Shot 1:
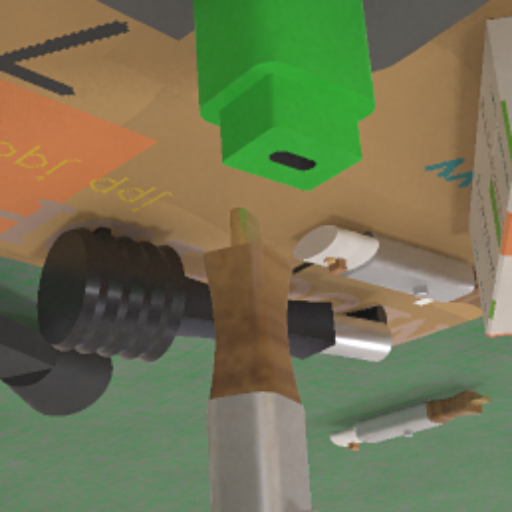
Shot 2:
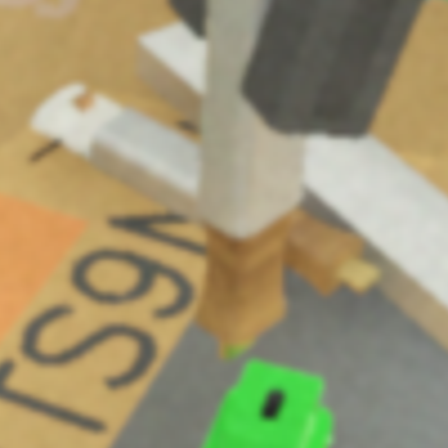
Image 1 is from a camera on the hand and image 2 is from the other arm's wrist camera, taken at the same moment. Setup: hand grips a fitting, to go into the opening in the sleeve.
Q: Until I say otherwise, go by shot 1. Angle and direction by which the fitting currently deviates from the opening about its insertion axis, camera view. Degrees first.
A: 27° clockwise
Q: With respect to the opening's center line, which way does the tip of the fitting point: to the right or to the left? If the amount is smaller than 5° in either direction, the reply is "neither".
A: neither
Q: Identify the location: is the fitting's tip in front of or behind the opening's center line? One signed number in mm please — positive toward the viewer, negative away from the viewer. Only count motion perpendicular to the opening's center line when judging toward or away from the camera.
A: -2.5
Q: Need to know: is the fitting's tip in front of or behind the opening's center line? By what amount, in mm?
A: Behind, 2.5 mm
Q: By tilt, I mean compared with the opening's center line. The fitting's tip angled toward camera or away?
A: toward
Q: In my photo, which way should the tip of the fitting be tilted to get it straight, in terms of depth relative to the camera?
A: Away from the camera
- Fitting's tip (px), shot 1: (244, 215)
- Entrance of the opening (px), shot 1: (292, 160)
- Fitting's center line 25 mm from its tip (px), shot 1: (259, 456)
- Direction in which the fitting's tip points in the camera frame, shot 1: [-0.06, -0.95, 0.29]
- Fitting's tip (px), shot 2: (236, 348)
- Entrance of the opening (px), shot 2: (273, 404)
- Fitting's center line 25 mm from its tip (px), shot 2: (252, 161)
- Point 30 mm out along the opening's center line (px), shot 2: (312, 182)
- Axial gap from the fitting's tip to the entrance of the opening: 4.5 mm
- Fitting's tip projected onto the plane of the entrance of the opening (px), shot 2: (232, 378)
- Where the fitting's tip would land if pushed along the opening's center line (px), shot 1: (242, 176)
